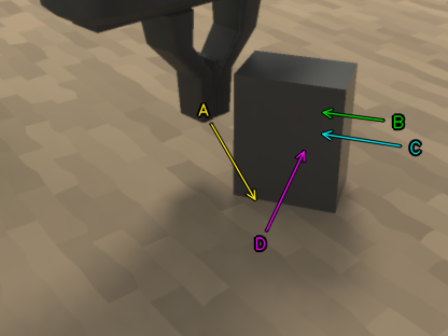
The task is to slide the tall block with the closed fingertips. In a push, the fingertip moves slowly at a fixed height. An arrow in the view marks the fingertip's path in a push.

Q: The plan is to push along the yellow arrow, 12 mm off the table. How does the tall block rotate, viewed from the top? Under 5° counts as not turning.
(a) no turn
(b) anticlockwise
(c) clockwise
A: b
